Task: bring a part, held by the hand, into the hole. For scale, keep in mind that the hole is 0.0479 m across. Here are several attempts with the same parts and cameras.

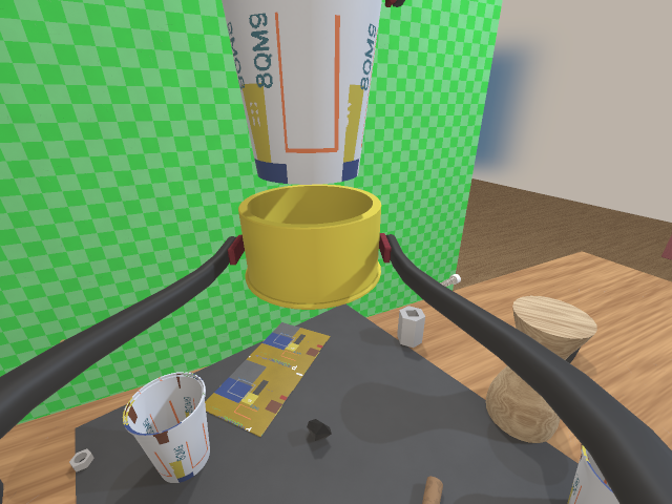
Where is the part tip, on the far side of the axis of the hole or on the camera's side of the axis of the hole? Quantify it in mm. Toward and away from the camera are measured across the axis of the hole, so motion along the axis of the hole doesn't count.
4.8 mm to the far side
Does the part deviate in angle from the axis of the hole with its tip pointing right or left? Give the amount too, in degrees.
0.9° left
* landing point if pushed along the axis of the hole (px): (309, 198)

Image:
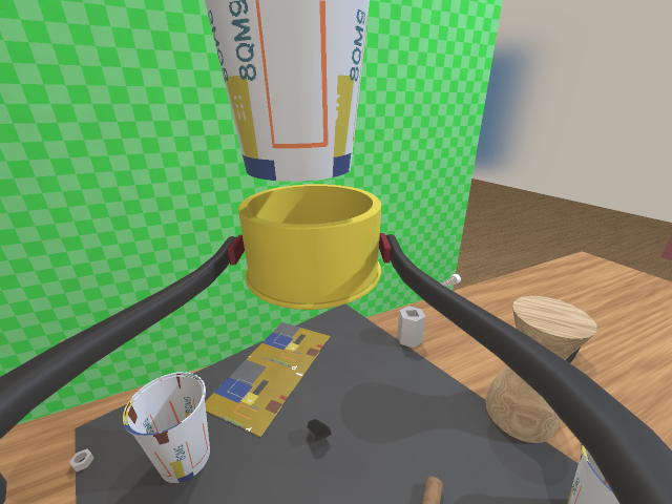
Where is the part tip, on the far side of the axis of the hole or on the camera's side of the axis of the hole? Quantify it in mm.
1.8 mm to the far side
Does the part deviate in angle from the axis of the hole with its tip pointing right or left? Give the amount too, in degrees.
0.0°
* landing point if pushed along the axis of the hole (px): (301, 200)

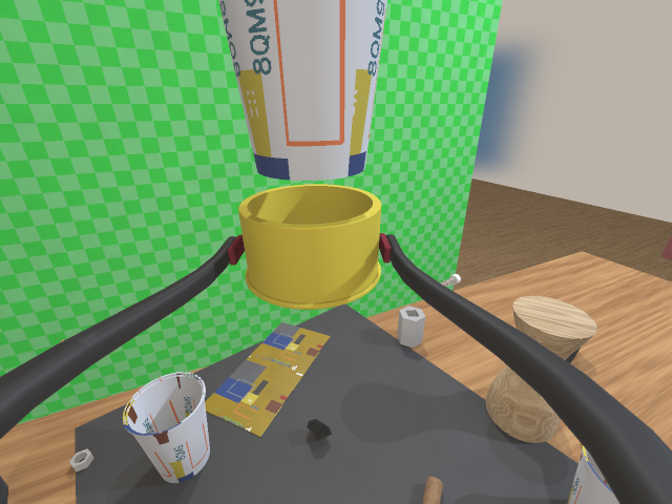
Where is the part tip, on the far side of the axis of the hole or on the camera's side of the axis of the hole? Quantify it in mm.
2.7 mm to the camera's side
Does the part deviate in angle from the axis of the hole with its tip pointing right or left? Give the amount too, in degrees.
0.0°
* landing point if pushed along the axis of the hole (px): (313, 203)

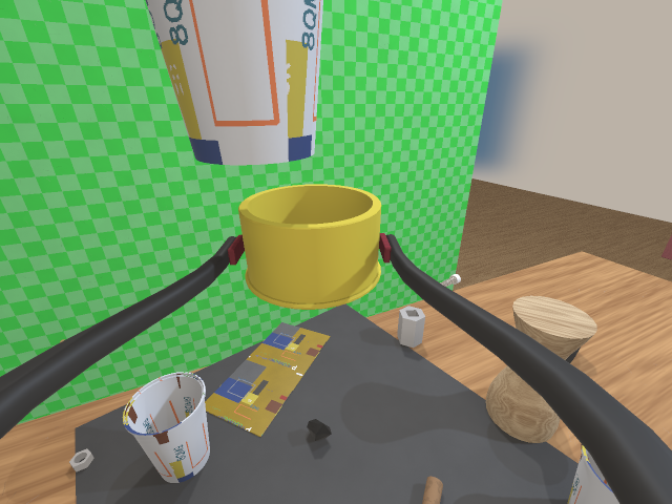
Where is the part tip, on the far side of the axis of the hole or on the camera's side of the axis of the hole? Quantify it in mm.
5.6 mm to the camera's side
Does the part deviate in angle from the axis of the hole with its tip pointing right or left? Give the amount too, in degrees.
0.0°
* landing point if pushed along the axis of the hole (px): (263, 208)

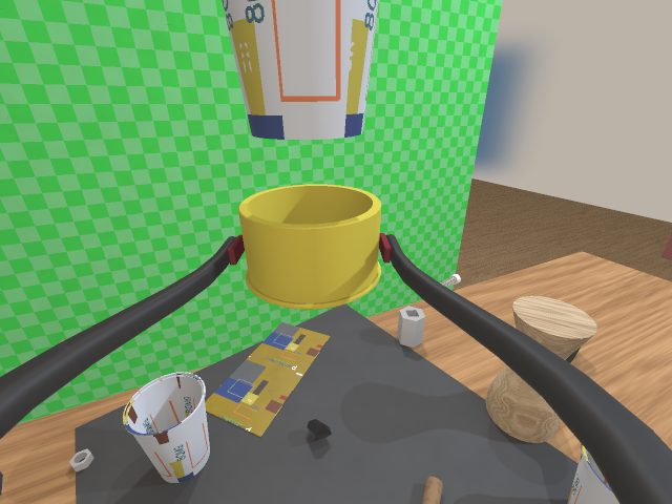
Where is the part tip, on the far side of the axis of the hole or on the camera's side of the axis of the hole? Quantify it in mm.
0.0 mm
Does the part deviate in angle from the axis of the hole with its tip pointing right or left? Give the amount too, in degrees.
0.0°
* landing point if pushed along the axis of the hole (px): (310, 201)
